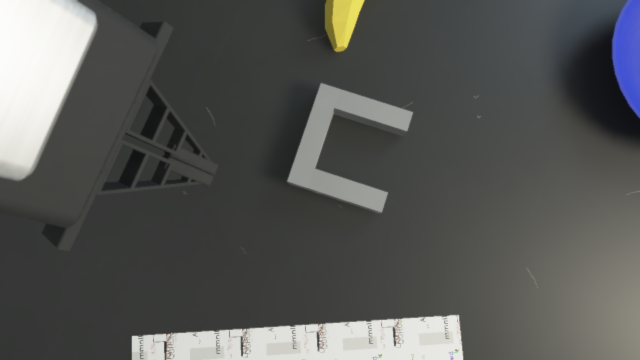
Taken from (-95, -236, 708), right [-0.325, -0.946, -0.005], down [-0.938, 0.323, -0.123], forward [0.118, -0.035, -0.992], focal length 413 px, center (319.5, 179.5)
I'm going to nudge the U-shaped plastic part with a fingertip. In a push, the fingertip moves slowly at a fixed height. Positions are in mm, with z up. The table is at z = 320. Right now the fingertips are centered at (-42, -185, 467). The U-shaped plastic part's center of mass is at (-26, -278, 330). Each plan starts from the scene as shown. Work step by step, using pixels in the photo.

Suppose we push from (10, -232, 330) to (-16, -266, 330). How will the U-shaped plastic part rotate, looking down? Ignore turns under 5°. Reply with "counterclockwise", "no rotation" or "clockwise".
Center of mass: (341, 145)
Path: (281, 126) to (325, 140)
The line of the push goes through the center of mass.
That leaves almost no lever to turn it.
Answer: no rotation

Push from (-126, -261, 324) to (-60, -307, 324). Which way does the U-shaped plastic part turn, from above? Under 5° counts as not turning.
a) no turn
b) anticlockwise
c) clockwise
Center of mass: (341, 145)
Path: (359, 254) to (381, 171)
Looking along the push, its line passes 43 mm right of the center of mass.
Pushing on the right turns it counterclockwise.
Answer: b

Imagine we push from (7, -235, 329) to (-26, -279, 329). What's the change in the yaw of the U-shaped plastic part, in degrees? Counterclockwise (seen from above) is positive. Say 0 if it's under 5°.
Center of mass: (341, 145)
Path: (285, 128) to (341, 146)
The line of the push goes through the center of mass.
That leaves almost no lever to turn it.
Answer: 0

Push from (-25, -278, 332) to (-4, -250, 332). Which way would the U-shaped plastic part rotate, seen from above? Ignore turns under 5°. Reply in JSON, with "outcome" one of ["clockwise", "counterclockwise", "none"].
Center of mass: (341, 145)
Path: (340, 145) to (304, 133)
The line of the push goes through the center of mass.
That leaves almost no lever to turn it.
Answer: {"outcome": "none"}
